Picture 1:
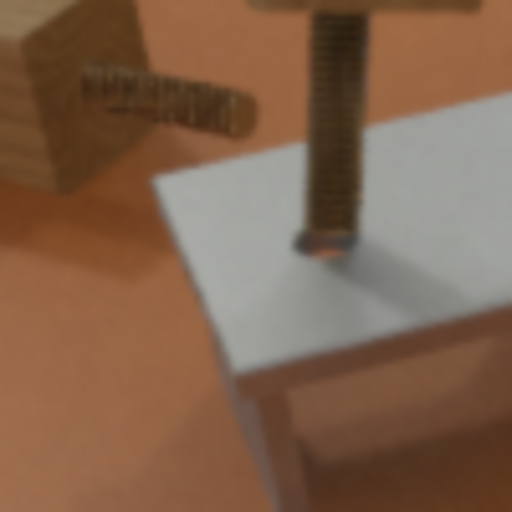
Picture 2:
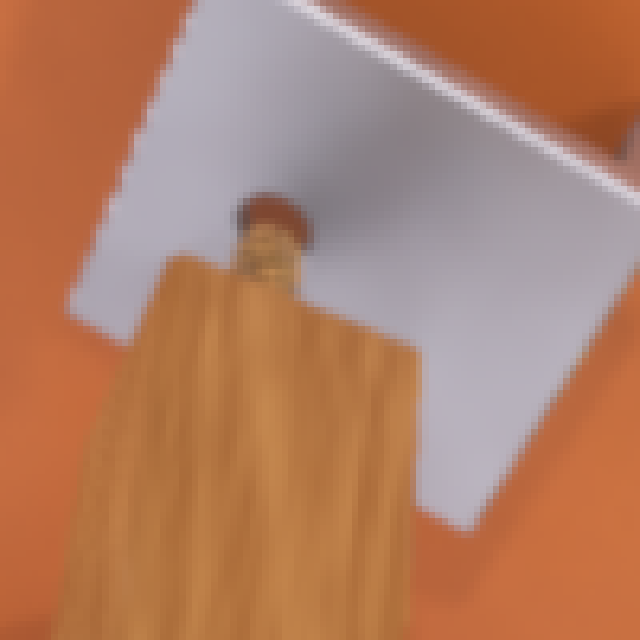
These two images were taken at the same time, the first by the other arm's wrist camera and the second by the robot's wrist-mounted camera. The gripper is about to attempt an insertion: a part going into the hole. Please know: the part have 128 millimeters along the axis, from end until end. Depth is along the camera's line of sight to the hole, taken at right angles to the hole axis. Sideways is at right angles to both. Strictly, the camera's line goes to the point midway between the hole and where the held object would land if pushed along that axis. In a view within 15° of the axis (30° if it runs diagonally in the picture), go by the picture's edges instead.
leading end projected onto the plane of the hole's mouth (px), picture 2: (273, 245)
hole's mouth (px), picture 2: (272, 231)

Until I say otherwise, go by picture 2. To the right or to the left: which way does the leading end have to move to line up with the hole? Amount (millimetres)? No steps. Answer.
left, 0.7 mm

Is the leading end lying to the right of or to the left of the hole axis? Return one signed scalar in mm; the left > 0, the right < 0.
-0.7
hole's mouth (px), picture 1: (325, 238)
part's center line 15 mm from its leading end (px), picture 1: (338, 71)
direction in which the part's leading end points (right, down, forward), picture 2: [0.00, -0.67, 0.74]
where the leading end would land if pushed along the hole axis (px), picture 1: (334, 242)

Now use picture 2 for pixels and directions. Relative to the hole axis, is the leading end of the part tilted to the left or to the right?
left

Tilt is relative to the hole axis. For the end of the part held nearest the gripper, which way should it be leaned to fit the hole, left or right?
left
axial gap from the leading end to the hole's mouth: 1.8 mm
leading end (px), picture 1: (331, 225)
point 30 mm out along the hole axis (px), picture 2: (154, 419)
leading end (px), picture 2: (267, 255)
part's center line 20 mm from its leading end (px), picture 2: (253, 383)

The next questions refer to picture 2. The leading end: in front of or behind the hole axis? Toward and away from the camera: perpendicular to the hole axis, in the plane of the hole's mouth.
behind

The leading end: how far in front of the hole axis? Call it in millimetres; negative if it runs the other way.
-1.1

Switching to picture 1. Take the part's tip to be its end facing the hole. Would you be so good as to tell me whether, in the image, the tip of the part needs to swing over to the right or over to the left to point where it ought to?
It needs to swing 11.8° over to the right.

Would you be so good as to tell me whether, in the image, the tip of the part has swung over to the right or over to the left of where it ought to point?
It has swung 11.8° over to the left.
